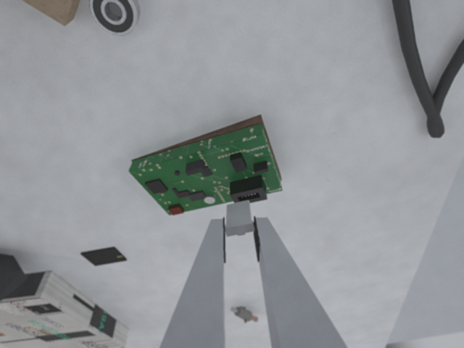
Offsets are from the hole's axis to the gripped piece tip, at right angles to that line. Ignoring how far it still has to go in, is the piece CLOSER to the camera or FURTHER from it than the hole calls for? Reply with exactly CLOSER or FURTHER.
CLOSER

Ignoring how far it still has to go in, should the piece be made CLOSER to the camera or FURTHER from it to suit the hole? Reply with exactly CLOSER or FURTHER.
FURTHER

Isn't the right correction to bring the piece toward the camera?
No

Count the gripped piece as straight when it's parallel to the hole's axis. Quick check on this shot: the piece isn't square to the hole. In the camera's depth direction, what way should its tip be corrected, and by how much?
Toward the camera, 22°

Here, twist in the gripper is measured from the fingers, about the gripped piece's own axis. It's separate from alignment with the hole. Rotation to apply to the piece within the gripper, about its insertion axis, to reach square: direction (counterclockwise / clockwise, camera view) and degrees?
clockwise, 13°

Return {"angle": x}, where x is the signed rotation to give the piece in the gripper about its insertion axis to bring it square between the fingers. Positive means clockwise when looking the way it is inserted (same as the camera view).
{"angle": 13}

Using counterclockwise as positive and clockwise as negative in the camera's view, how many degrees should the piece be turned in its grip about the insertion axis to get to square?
-13°

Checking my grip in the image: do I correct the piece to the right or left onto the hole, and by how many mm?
Right, 6 mm
